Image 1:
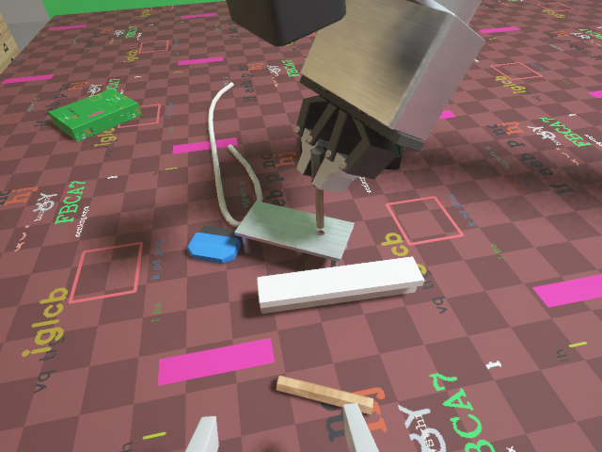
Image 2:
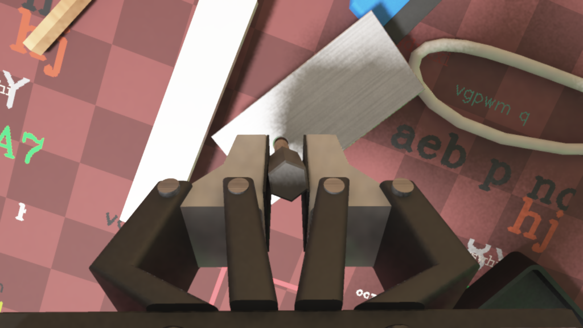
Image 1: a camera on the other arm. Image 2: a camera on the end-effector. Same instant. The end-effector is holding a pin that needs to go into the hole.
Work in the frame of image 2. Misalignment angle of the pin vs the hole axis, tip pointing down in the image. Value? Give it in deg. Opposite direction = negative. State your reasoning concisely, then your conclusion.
Tip at (281, 146)
50 mm back along its center line: (285, 168)
If it were straight, that would be at (278, 171)
The difference has a component of 3.0 px up in the image
At about 3.65 px/mm, that's 3.0 / 3.65 = 0.8 mm
Its back end leans asin(0.8 / 50) = 1° that way, so its tip points down in the image
=> 1
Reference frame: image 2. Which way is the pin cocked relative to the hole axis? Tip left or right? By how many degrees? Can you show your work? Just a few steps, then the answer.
Tip at (281, 146)
50 mm back along its center line: (285, 168)
If it were straight, that would be at (278, 171)
The difference has a component of 7.6 px right
At about 3.73 px/mm, that's 7.6 / 3.73 = 2.0 mm
Its back end leans asin(2.0 / 50) = 2° that way, so its tip points left
=> Left, 2°
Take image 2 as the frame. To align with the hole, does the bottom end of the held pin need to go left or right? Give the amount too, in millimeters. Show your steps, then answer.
Tip at (281, 146), hole at (281, 144)
Gap along the axis ≈ 5.5 mm
Pushed straight in, it lands at (281, 144)
Its miss has a component of 0.2 px right
Scale that way ≈ 2.35 px/mm
Offset = 0.2 / 2.35 = 0.1 mm
=> Left, 0.1 mm
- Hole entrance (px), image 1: (320, 232)
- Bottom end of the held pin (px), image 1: (320, 226)
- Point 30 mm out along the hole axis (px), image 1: (320, 201)
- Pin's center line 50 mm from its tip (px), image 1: (318, 170)
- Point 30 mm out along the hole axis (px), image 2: (279, 155)
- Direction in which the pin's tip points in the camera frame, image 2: [-0.06, -0.16, 0.99]
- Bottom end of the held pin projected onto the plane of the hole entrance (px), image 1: (320, 232)
